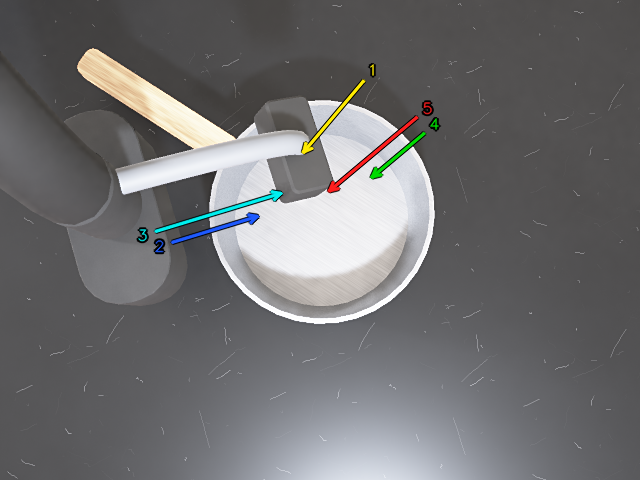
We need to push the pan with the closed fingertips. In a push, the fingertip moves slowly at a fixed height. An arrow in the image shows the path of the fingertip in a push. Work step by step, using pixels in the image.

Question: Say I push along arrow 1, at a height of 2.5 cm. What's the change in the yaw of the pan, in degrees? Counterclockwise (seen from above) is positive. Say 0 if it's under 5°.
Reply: Center of mass: [313, 211]
Path: [363, 81] to [303, 151]
Looking along the push, its line passes 3.5 cm right of the center of mass.
Pushing on the right turns it counterclockwise.
Answer: 17
